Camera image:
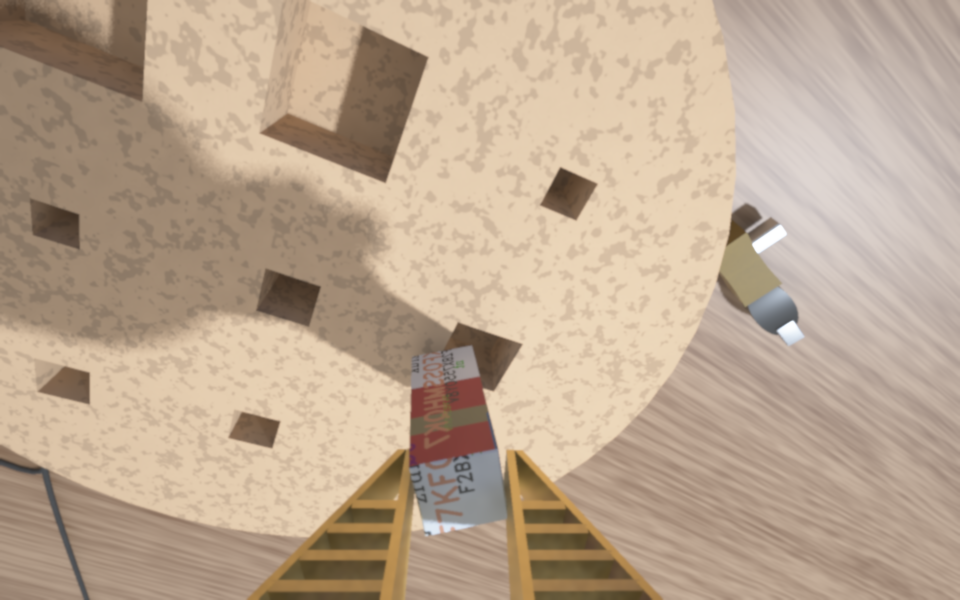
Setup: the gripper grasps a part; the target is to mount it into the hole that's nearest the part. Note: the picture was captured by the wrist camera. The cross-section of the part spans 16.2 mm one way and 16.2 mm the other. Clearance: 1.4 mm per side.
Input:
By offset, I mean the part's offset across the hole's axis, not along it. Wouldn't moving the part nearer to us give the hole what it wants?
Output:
Yes

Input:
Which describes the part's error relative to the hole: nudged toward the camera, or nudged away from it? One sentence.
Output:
It's nudged away from the camera.

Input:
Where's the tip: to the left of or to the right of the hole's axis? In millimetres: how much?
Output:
Left, 8.2 mm

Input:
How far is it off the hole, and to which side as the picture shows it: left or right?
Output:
8.2 mm to the left

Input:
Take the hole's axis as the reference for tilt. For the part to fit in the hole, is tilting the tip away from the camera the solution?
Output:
No

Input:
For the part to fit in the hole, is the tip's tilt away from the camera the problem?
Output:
Yes

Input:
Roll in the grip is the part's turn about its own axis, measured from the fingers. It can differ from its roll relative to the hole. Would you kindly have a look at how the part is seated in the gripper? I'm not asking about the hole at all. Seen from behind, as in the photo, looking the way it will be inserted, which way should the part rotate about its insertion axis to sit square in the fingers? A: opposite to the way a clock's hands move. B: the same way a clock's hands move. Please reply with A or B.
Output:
B

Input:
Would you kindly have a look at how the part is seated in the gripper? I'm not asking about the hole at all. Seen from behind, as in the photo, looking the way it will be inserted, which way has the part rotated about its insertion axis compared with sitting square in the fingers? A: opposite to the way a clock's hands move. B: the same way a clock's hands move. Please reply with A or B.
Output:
A

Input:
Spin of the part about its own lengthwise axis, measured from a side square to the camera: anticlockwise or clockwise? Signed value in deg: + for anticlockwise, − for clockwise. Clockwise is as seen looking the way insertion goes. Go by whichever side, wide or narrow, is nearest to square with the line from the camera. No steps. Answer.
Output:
3

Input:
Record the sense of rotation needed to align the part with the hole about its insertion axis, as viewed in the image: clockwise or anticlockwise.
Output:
clockwise
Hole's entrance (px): (476, 358)
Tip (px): (446, 377)
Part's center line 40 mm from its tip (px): (458, 475)
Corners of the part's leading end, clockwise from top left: (411, 356), (471, 345), (480, 397), (422, 407)
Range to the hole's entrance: 13.2 cm
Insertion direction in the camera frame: [-0.03, -0.55, 0.84]
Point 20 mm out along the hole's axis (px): (478, 413)
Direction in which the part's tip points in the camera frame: [-0.12, -0.32, 0.94]
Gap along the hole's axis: 3.3 mm
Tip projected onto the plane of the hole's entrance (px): (447, 369)
